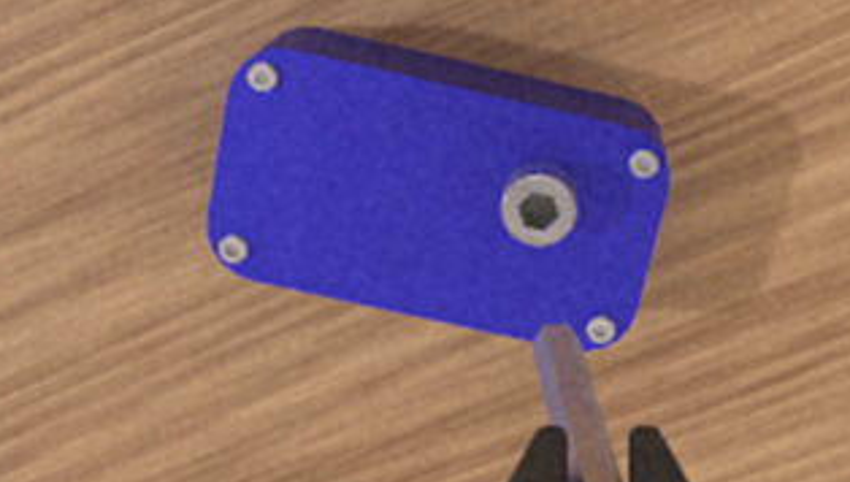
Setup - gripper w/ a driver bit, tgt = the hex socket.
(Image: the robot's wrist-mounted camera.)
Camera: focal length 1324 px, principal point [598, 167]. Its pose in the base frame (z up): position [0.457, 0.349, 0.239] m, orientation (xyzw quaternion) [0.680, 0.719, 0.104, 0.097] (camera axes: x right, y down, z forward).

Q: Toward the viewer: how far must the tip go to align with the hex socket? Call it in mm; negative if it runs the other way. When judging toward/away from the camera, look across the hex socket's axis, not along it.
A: +6.8
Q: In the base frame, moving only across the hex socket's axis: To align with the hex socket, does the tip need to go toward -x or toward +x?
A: -x
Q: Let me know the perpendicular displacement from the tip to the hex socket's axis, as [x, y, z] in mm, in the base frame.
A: [-7.0, -4.2, 0.0]
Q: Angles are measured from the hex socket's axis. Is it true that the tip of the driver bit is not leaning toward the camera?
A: No
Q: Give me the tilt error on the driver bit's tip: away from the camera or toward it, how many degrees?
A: Toward the camera, 2°
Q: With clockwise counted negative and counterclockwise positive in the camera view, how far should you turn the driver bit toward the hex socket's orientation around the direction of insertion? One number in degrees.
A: -13°
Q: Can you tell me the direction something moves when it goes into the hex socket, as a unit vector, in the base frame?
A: [0.00, 0.00, -1.00]
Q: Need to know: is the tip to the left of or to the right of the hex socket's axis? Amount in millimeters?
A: right, 4.5 mm
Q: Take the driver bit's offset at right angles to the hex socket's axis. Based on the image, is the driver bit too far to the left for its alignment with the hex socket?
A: No
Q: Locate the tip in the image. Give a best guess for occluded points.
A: [555, 342]
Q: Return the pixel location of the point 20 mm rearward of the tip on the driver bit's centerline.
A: [574, 412]
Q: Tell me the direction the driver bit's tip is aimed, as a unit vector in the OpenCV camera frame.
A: [-0.15, -0.32, 0.94]
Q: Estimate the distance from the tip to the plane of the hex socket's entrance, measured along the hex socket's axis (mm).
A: 36.9 mm
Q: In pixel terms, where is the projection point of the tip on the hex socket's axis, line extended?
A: [527, 294]
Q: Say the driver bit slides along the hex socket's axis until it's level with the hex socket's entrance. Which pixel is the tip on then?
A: [561, 252]
